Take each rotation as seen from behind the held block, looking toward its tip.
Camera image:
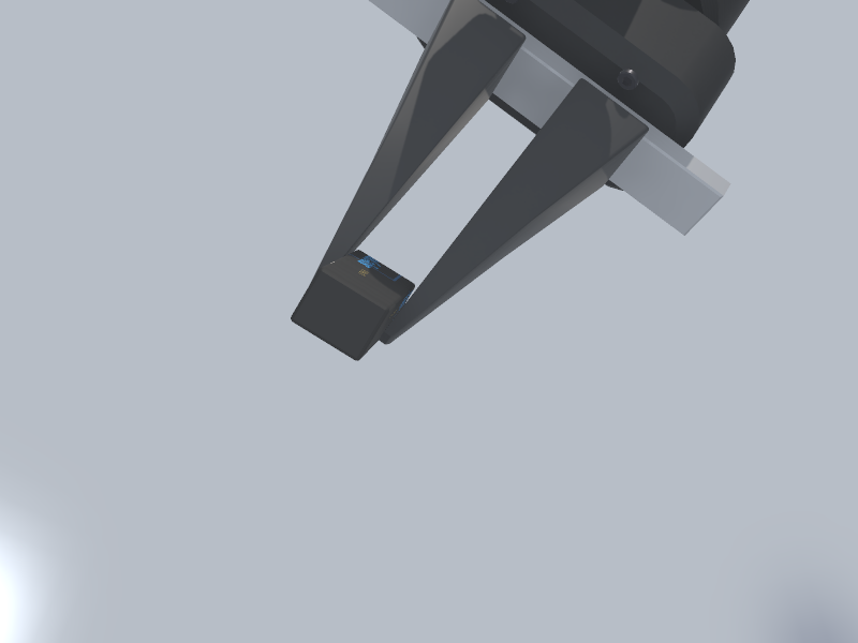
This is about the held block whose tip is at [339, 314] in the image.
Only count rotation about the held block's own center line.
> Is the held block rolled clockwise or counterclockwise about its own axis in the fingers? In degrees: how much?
clockwise, 5°
